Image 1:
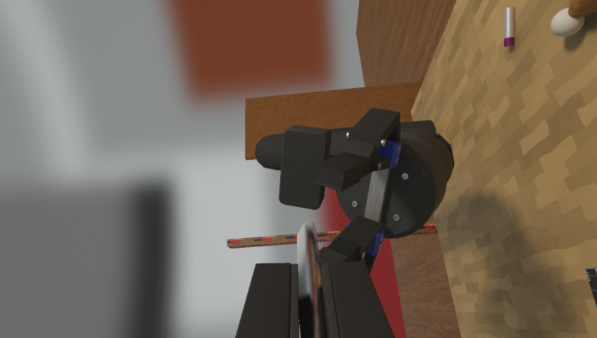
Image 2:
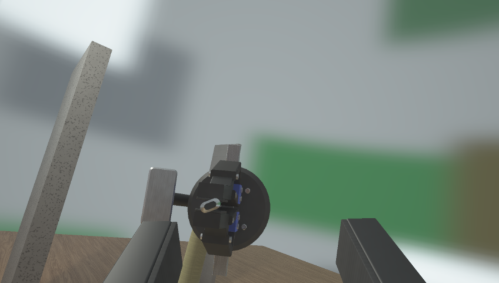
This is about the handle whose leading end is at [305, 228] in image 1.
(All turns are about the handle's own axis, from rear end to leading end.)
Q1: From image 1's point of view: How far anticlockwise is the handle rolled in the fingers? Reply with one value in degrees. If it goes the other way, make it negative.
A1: -27
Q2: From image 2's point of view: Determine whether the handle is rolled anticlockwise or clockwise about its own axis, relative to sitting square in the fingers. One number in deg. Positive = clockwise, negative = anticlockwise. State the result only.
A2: -27
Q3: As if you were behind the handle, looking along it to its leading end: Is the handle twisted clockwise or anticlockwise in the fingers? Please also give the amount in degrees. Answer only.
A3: Clockwise, 27 degrees
